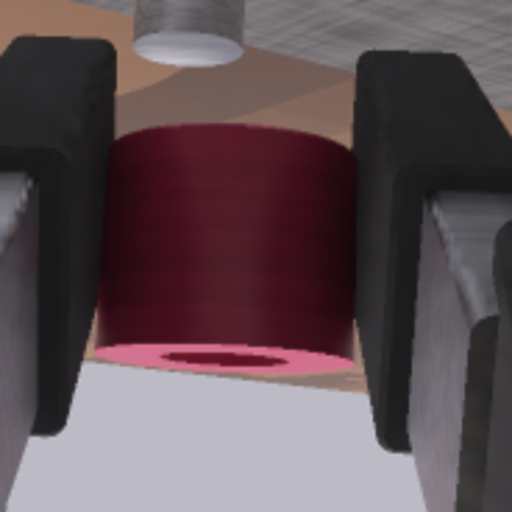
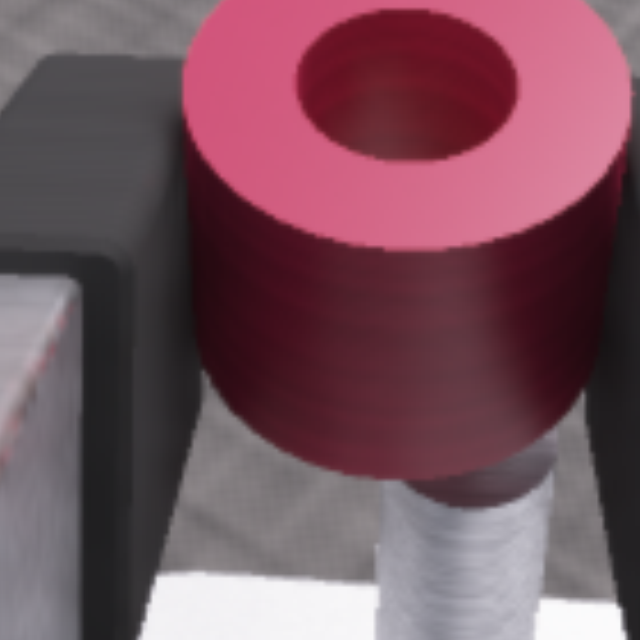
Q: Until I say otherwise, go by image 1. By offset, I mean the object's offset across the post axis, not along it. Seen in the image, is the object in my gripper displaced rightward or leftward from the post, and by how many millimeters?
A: Rightward, 4.1 mm
